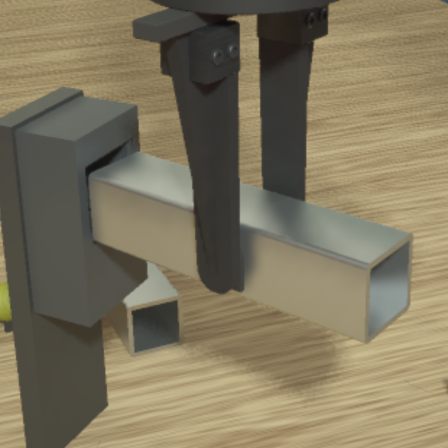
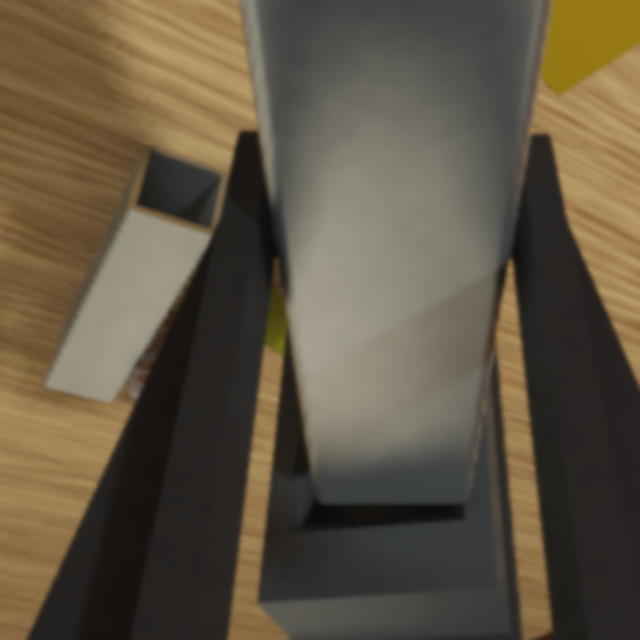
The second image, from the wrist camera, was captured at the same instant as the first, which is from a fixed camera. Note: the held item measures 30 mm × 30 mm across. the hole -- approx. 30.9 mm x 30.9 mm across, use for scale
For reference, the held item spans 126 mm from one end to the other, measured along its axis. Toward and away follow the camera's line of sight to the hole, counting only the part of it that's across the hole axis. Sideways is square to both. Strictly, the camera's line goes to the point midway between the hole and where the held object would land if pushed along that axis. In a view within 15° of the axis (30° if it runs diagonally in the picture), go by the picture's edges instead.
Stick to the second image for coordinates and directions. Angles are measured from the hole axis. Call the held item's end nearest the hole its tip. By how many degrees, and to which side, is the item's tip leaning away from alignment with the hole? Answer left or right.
10 degrees, left
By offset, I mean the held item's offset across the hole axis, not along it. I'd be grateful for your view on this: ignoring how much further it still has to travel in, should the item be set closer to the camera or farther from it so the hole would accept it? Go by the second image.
farther
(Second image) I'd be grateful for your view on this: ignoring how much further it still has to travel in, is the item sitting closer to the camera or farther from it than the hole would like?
closer
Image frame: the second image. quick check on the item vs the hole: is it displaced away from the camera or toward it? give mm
toward the camera, 1.9 mm
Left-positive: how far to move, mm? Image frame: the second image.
3.8 mm
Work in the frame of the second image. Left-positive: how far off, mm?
-3.8 mm
